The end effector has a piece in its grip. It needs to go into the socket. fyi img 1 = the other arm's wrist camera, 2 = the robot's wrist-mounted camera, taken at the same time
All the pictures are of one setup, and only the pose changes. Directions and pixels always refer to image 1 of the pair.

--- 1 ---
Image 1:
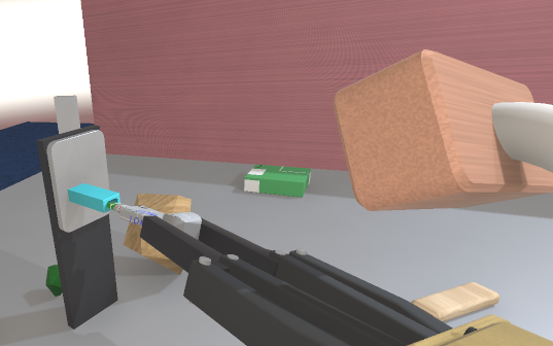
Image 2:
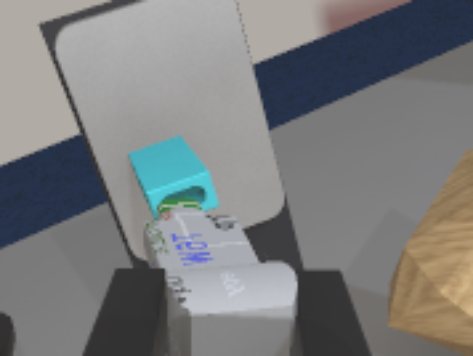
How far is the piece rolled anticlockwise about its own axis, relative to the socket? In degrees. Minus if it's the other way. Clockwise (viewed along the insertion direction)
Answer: -16
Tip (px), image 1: (110, 204)
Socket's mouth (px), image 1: (112, 203)

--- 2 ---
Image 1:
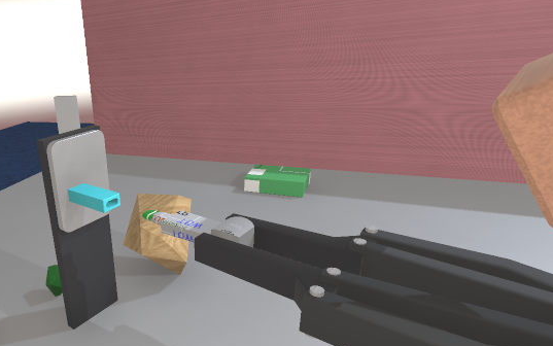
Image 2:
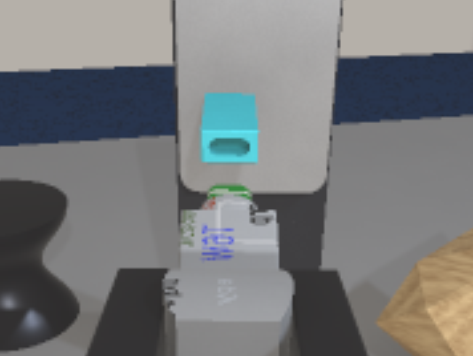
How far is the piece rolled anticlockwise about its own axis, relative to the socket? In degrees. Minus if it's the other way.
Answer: 0
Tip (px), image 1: (146, 213)
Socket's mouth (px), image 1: (112, 203)

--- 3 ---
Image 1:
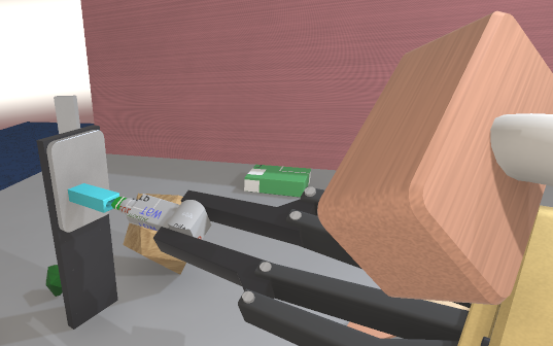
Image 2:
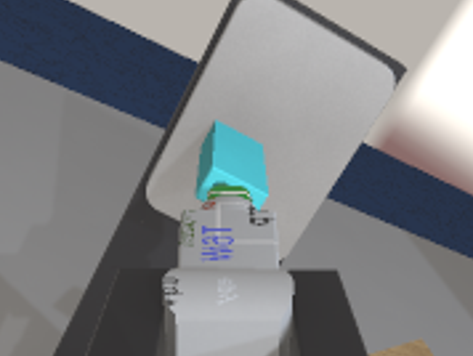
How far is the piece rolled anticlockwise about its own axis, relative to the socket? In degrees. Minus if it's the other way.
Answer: 28
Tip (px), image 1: (114, 201)
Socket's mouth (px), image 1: (112, 203)
